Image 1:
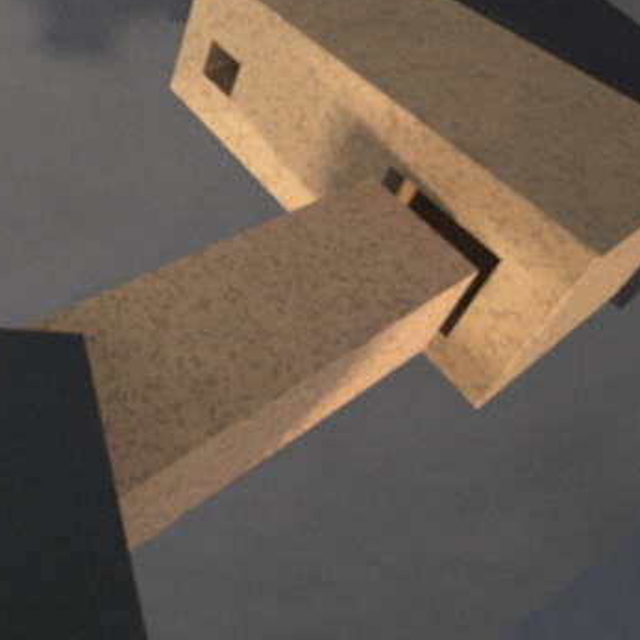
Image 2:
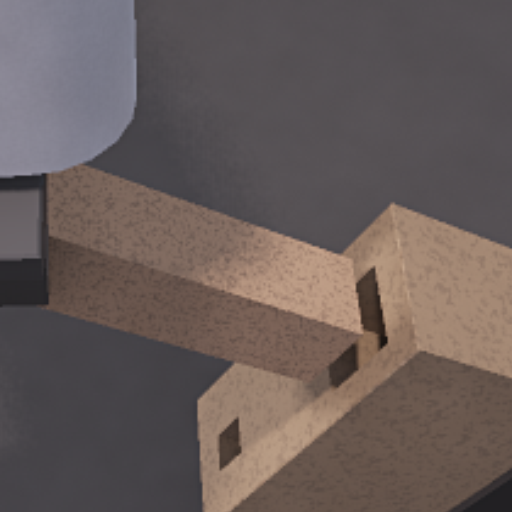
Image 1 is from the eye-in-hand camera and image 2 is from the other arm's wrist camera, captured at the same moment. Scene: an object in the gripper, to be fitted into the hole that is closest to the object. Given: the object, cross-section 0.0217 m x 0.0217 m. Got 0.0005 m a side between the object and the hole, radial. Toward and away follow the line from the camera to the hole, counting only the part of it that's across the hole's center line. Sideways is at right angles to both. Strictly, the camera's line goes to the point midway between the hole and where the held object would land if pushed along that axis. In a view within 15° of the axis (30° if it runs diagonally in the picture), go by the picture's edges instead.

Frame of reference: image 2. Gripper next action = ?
It's lined up and straight, so slide it straight in.
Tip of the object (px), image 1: [397, 259]
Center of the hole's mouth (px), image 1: [418, 250]
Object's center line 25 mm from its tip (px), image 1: [306, 310]
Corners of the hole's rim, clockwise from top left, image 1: [390, 165], [502, 259], [446, 338], [350, 242]
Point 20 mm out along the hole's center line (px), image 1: [349, 288]
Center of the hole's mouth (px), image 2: [353, 329]
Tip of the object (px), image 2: [330, 321]
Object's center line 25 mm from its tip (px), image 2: [239, 292]
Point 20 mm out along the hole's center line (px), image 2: [282, 307]
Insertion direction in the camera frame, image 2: [0.84, 0.23, 0.50]
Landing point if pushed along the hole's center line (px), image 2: [352, 328]
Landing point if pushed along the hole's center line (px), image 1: [418, 248]
